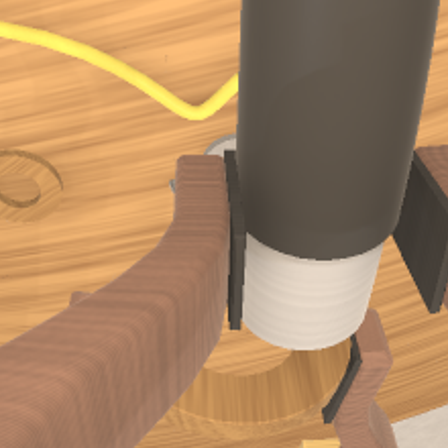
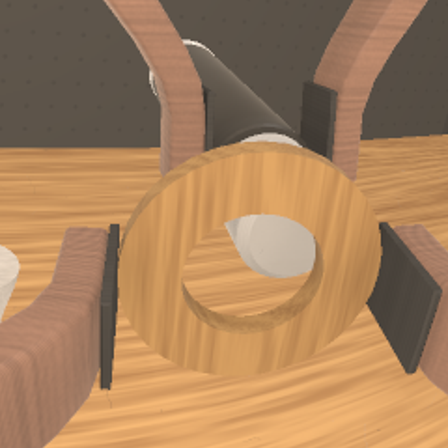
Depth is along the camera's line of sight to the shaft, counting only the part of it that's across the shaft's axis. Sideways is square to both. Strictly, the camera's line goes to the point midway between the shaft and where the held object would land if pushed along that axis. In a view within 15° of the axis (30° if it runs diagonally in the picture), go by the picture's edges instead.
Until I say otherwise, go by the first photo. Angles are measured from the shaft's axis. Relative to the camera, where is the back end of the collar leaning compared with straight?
Toward the camera
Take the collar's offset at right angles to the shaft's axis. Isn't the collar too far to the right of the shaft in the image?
No
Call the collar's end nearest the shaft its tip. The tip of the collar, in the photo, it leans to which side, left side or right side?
right
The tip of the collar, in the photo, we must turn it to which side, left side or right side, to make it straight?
left
